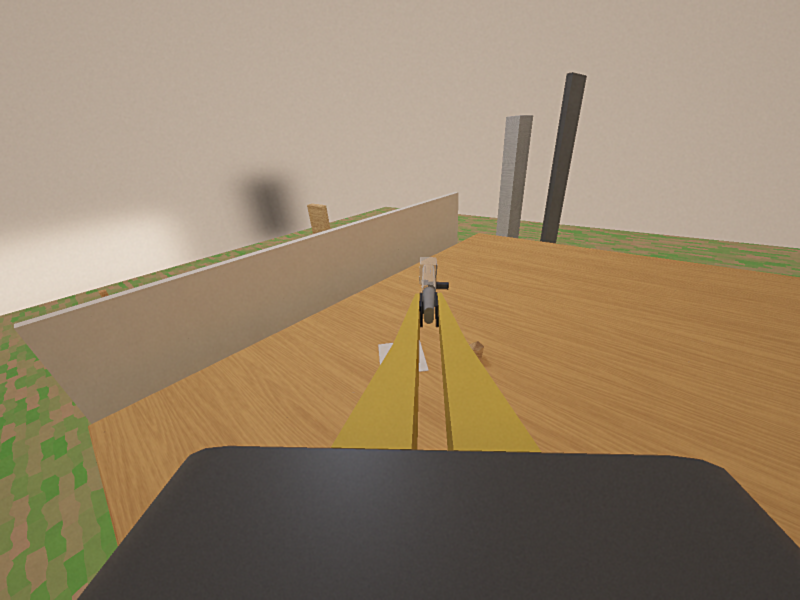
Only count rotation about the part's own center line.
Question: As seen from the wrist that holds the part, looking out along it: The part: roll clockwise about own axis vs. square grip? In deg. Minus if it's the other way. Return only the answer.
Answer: 4.9
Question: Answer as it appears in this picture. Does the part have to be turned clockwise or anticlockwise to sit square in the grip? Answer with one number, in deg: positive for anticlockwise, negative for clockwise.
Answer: 4.9
